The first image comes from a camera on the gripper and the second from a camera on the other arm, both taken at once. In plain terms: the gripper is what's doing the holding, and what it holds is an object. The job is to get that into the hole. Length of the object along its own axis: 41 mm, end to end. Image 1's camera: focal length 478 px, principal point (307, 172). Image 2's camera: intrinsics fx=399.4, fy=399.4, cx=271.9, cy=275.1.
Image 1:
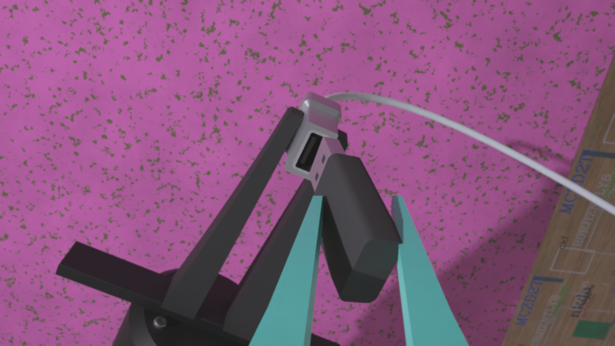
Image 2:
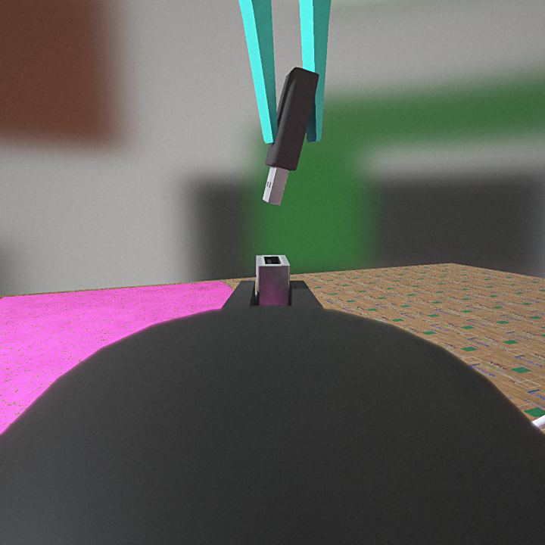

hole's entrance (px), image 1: (310, 152)
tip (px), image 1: (323, 157)
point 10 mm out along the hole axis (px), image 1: (310, 168)
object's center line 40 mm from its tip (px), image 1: (369, 267)
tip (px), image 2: (271, 202)
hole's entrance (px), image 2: (272, 260)
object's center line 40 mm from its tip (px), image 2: (300, 80)
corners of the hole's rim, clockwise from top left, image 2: (263, 256), (278, 256), (281, 264), (265, 264)
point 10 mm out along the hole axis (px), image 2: (272, 230)
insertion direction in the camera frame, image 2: [0.00, 0.97, 0.24]
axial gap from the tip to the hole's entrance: 18.4 mm
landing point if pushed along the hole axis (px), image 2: (271, 255)
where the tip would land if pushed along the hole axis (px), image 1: (323, 129)

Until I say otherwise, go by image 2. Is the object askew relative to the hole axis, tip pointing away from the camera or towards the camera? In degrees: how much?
towards, 1°

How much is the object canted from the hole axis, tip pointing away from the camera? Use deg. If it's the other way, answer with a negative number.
-1

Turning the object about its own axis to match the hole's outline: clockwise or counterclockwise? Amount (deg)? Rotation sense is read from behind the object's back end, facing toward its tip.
clockwise, 6°

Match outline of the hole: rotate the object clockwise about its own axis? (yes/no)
yes

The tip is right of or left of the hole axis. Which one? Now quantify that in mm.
left, 0.3 mm

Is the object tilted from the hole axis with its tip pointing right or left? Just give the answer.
left

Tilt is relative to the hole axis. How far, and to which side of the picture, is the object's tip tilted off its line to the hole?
14° to the left

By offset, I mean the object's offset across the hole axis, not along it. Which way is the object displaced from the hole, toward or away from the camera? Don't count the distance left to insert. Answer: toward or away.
away

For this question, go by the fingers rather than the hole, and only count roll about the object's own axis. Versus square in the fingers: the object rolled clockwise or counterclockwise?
clockwise
